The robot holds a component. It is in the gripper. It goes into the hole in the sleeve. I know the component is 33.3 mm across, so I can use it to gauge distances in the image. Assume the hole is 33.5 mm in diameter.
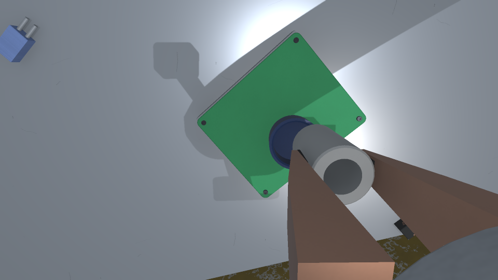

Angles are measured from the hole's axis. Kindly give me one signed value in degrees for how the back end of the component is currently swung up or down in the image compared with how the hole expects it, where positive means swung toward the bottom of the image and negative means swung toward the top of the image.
+3.2°
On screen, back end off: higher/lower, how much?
Lower, 3.2°
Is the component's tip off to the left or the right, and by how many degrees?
The left, 3.0°
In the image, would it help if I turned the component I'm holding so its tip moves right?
Yes
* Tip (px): (315, 146)
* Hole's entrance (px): (295, 144)
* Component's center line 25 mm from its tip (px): (324, 157)
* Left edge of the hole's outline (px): (273, 144)
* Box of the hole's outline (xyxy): [273, 122, 318, 165]
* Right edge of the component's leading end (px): (337, 146)
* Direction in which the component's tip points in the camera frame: [0.01, -0.25, 0.97]
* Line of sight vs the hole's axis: 13.8°
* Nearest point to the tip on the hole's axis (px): (296, 145)
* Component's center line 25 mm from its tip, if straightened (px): (322, 155)
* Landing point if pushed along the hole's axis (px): (314, 145)
